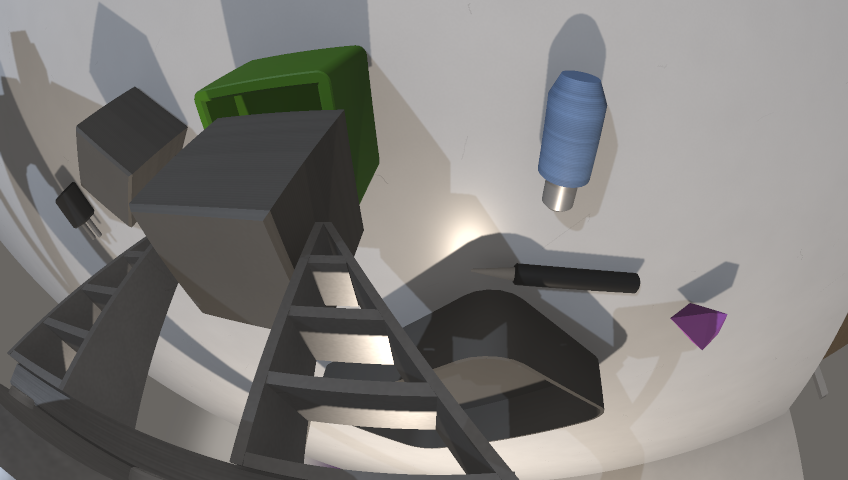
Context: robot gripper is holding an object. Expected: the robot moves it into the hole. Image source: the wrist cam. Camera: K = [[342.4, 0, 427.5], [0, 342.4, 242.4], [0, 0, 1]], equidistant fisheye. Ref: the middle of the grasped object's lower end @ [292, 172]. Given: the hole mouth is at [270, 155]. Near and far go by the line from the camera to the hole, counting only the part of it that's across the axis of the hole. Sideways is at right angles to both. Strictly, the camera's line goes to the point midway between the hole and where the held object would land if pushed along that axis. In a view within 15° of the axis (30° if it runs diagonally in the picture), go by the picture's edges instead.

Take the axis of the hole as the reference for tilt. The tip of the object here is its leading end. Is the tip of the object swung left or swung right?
It's swung left.
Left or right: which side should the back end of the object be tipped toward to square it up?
Left
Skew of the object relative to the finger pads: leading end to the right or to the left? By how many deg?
6° right
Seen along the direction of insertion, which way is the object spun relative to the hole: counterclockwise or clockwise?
It's spun clockwise.
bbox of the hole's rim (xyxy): [203, 86, 342, 209]
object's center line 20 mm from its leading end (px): [260, 218]
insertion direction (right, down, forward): [0.14, -0.69, 0.71]
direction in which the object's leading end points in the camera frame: [0.13, -0.71, 0.70]
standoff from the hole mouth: 3.5 mm
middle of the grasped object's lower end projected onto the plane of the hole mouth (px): [297, 166]
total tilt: 2°
